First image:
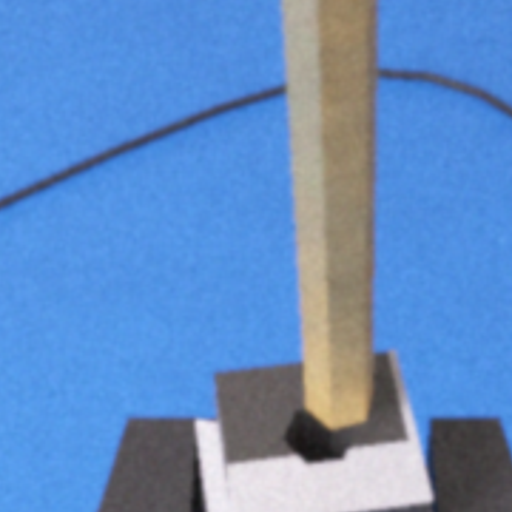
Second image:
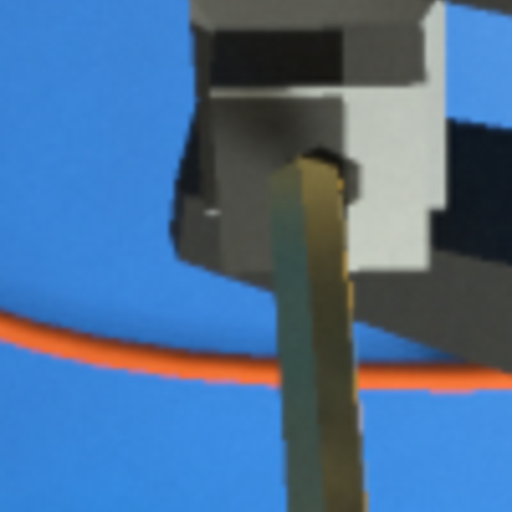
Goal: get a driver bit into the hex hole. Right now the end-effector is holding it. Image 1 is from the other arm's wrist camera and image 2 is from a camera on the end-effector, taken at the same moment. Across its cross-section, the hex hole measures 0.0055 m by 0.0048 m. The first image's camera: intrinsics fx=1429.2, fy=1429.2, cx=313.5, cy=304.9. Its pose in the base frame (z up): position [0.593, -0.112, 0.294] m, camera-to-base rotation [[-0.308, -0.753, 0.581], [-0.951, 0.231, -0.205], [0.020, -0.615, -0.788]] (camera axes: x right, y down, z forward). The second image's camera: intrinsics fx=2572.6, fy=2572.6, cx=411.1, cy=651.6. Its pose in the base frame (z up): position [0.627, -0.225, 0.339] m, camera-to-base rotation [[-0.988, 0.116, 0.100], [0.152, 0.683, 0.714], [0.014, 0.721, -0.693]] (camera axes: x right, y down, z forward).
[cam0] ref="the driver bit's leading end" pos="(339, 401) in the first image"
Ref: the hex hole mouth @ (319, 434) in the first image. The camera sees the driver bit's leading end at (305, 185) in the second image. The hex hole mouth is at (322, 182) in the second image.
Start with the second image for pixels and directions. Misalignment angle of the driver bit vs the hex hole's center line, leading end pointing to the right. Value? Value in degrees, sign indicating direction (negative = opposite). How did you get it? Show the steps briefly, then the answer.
Leading end at (305, 185)
20 mm back along its center line: (321, 413)
If it were straight, that would be at (306, 399)
The difference has a component of 15.1 px to the right
At about 17.89 px/mm, that's 15.1 / 17.89 = 0.8 mm
Its tail end leans asin(0.8 / 20) = 2° that way, so its leading end points to the left
Final answer: -2
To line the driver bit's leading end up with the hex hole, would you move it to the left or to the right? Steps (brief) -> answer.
Leading end at (305, 185), hex hole at (322, 182)
Gap along the axis ≈ 2.5 mm
Pushed straight in, it lands at (305, 161)
Its miss has a component of 16.7 px to the left
Scale that way ≈ 16.13 px/mm
Offset = 16.7 / 16.13 = 1.0 mm
Final answer: right
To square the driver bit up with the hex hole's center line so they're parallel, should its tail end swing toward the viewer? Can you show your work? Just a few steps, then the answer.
Leading end at (305, 185)
20 mm back along its center line: (321, 413)
If it were straight, that would be at (306, 399)
The difference has a component of 14.5 px away from the viewer
At about 13.59 px/mm, that's 14.5 / 13.59 = 1.1 mm
Its tail end leans asin(1.1 / 20) = 3° that way, so its leading end points toward the viewer
Final answer: yes
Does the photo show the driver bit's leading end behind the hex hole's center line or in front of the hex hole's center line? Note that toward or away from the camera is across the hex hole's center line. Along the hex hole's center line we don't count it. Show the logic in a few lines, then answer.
The second image: leading end at (305, 185), hex hole at (322, 182)
The first image: leading end at (339, 401), hex hole at (319, 434)
Let g be the gap along the axis, d the offset away from the second image's camera, and s the offset to the right in the second image
s ≈ -1.0 mm
In the second image it looks 0.2 mm out along the axis: 0.59 g + 0.81 d = 0.2
In the first image it looks 1.3 mm across the axis (right is positive): -0.98 d + 0.18 s = 1.3
Solving: g = 2.4 mm, d = -1.5 mm
Final answer: in front
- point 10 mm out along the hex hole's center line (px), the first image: (323, 355)
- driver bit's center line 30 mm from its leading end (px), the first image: (333, 120)
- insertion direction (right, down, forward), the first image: [-0.02, 0.60, 0.80]
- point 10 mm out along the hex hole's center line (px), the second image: (323, 282)
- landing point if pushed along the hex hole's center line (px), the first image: (338, 420)
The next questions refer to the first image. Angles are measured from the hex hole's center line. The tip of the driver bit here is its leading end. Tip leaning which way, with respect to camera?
Away from the camera.
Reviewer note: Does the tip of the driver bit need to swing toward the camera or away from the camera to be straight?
The tip needs to swing 3° toward the camera.
